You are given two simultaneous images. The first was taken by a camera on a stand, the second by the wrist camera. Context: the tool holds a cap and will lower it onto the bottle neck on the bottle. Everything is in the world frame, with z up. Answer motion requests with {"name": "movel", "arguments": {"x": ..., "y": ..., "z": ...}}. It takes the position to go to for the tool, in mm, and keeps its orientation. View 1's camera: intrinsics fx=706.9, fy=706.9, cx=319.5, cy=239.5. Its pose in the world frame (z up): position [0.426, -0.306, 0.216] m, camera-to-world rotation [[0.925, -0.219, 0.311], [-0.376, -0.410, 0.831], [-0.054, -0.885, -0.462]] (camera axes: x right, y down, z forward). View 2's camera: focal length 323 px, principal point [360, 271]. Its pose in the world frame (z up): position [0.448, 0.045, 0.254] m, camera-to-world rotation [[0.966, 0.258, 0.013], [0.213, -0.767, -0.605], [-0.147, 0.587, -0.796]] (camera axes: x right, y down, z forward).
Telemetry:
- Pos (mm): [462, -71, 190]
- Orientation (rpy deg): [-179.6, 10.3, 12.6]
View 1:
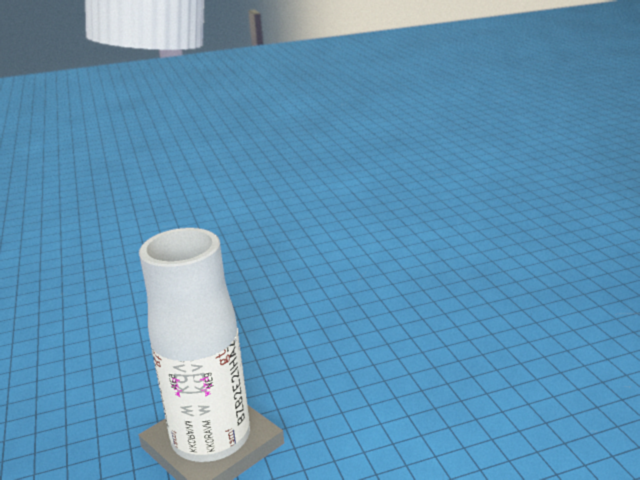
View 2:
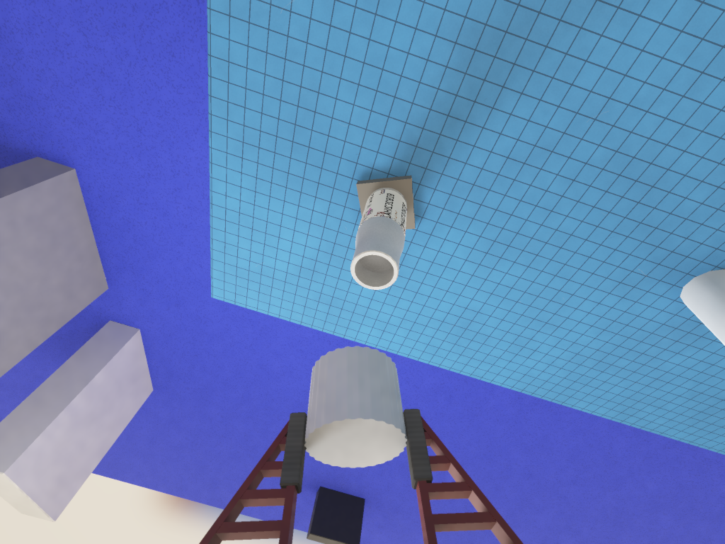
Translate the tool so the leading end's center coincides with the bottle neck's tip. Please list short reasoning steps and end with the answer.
Now at [462, -71, 190]
Move by [0, 0, -74]
x: 462 + 0 = 462
y: -71 + 0 = -71
z: 190 - 74 = 116
Final answer: {"name": "movel", "arguments": {"x": 462, "y": -71, "z": 116}}
